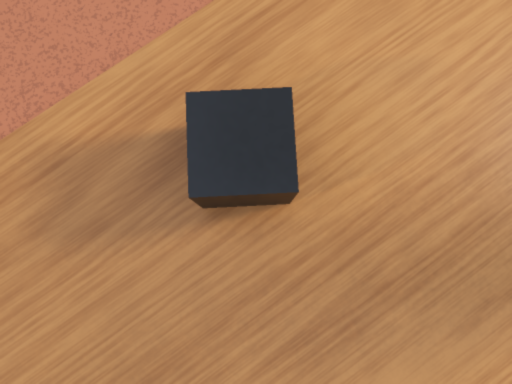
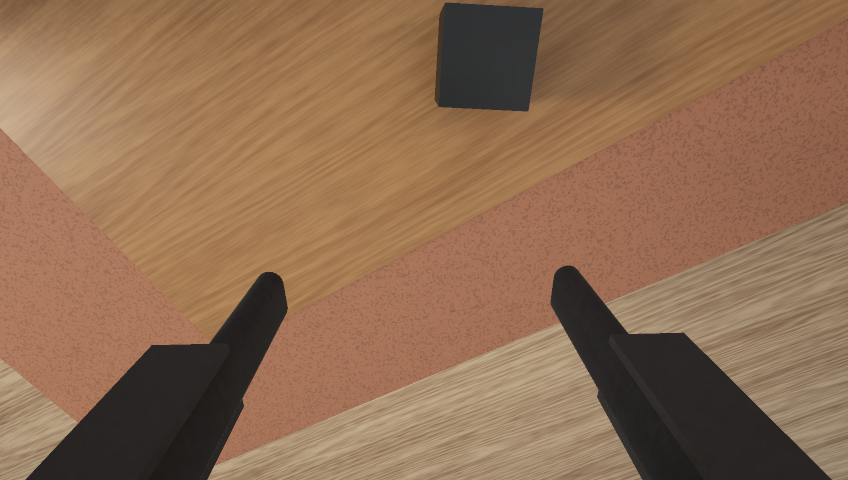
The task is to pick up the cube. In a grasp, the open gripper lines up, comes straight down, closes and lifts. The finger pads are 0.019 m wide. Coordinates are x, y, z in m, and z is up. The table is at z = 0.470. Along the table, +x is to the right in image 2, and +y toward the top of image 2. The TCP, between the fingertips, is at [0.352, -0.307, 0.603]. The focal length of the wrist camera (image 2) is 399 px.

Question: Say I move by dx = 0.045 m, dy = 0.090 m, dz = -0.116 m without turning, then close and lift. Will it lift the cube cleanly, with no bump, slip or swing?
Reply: Yes.

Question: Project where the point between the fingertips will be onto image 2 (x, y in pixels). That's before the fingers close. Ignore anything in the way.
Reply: [500, 32]

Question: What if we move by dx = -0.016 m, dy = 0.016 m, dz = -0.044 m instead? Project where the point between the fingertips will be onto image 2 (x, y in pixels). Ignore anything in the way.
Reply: [381, 208]

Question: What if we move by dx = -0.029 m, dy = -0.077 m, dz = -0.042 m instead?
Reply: [365, 376]

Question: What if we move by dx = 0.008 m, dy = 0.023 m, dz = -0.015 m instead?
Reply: [441, 215]

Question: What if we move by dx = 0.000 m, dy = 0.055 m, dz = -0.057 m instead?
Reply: [417, 114]
